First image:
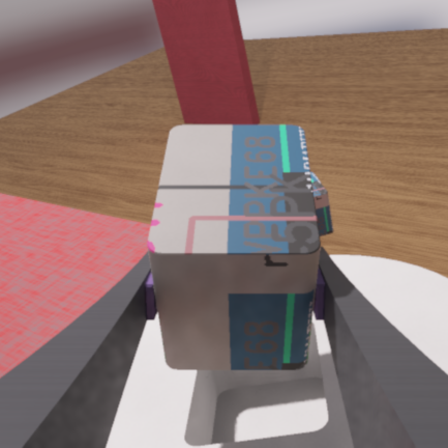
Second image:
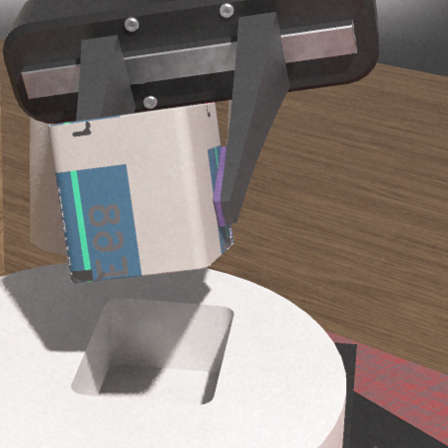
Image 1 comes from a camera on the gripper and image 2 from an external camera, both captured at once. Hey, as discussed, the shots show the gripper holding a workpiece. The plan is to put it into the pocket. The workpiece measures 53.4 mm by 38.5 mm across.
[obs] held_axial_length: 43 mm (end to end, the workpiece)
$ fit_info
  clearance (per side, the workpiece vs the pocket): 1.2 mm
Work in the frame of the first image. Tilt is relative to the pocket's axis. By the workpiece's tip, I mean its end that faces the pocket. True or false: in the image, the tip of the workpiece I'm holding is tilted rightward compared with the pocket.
False

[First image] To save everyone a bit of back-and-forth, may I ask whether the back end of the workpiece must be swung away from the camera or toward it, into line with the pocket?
Away

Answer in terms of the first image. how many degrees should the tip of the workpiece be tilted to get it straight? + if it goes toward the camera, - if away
+21.2°
